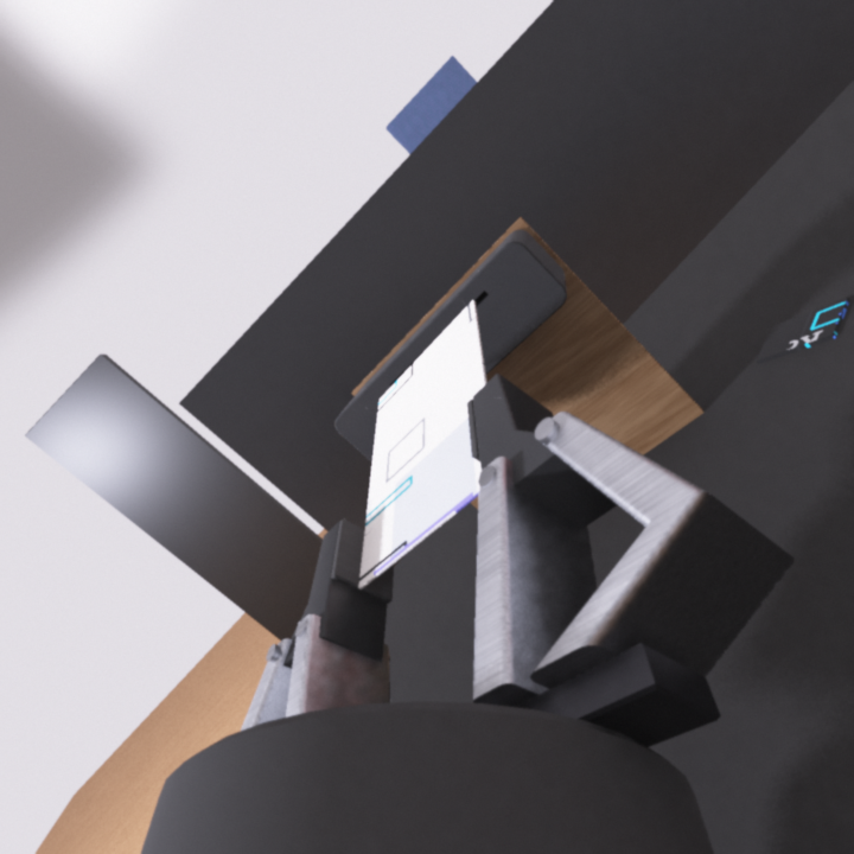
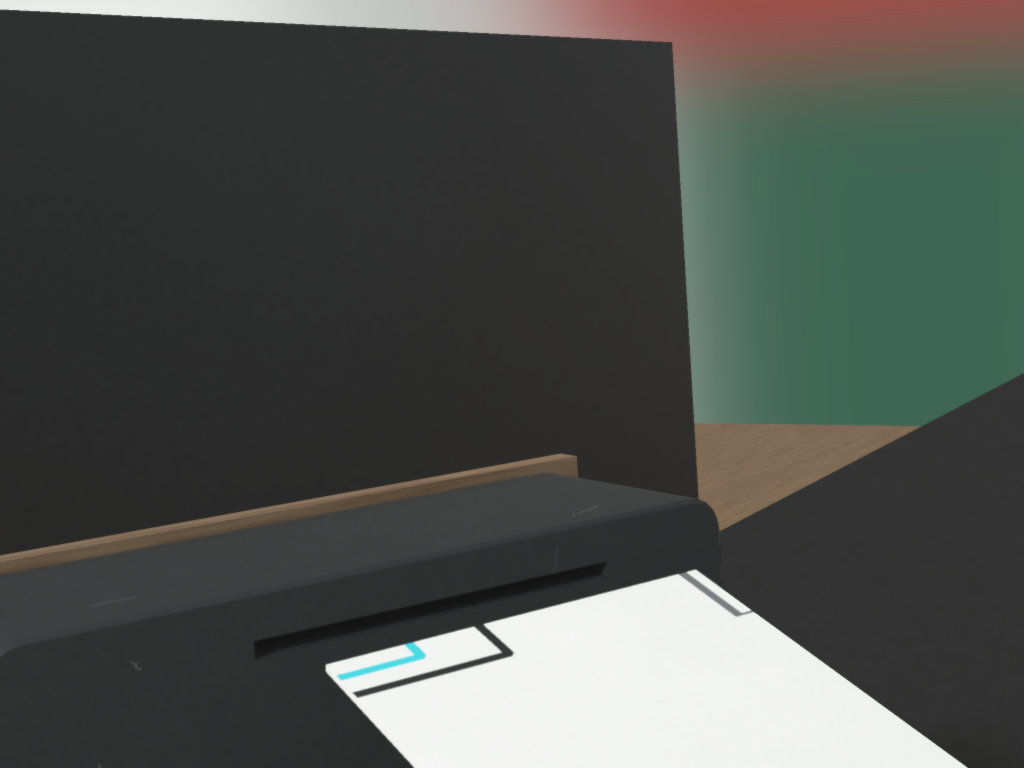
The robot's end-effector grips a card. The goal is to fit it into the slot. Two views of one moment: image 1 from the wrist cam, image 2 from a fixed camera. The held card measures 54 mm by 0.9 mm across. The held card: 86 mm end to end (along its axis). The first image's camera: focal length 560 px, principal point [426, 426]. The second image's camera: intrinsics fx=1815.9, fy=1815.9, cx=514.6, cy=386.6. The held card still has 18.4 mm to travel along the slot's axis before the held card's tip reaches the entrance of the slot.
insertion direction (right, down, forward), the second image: [-0.56, -0.06, 0.82]
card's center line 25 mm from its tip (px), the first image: [423, 393]
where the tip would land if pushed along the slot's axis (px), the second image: [442, 593]
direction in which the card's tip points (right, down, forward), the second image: [-0.52, -0.36, 0.77]
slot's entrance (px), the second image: [442, 607]
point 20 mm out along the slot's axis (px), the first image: [426, 358]
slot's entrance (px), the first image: [436, 342]
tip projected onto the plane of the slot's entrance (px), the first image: [433, 339]
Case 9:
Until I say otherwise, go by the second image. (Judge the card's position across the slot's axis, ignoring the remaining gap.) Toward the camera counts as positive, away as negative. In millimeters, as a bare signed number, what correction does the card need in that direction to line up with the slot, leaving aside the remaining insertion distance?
-1
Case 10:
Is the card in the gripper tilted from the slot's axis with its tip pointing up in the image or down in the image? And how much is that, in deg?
16.7° up
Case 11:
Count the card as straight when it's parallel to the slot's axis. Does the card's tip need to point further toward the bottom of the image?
Yes
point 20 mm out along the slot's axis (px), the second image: [528, 633]
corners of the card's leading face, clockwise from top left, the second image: [336, 661], [686, 571], [685, 577], [335, 667]
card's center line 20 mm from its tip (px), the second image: [611, 695]
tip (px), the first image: [424, 353]
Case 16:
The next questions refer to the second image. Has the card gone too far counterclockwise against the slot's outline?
Yes
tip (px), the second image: [521, 616]
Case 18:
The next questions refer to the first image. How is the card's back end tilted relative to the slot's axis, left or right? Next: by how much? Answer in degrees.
10.9° right
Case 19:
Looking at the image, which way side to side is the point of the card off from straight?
Left
